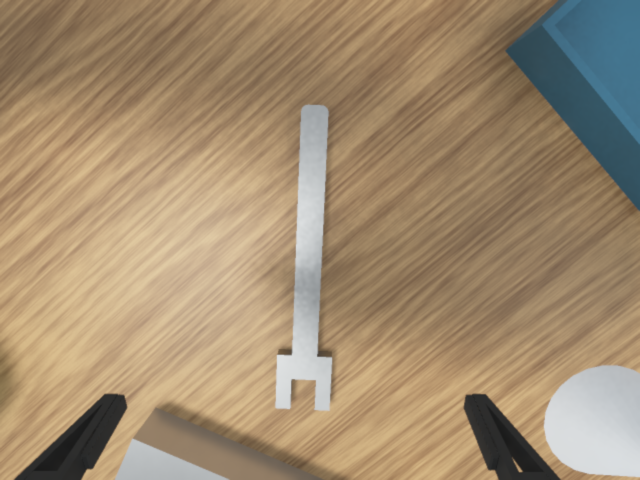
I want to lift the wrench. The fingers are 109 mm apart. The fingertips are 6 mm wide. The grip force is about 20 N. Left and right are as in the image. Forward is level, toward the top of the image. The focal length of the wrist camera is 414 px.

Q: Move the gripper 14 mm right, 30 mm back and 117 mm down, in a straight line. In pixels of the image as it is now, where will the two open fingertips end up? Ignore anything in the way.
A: (243, 344) and (421, 344)

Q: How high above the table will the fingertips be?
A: -11 mm

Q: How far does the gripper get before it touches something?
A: About 110 mm
